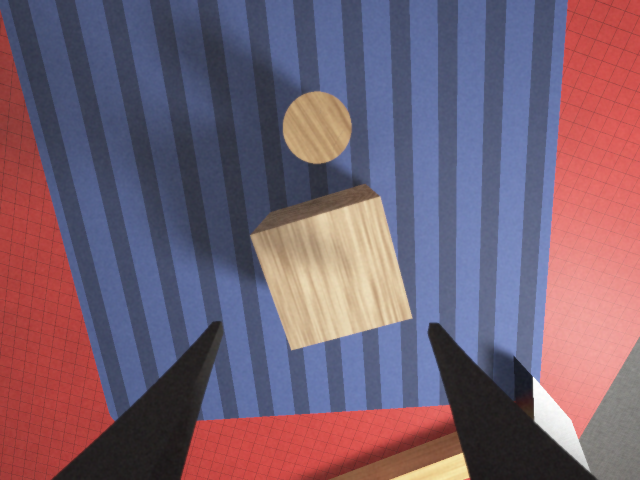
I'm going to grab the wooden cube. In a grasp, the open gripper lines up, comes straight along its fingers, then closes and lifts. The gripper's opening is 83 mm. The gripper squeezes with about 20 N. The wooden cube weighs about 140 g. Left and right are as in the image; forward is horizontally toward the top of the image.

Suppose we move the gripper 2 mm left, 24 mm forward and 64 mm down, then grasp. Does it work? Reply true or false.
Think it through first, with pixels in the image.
Open fingertips: (248, 233) and (396, 233)
Their height above the table: 24 mm
Way in: clear.
The fingers overlap it by 39 mm from their tips.
Width at the pads: 69 mm
Once gripped, the pads press on it about 15° from head-on.
Weight: about 140 g
Center of mass: (332, 258)
The pads can hold that.
Answer: true

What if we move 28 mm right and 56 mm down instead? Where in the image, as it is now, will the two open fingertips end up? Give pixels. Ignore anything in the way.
(301, 278) and (451, 279)

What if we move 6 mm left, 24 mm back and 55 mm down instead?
(241, 317) and (387, 318)
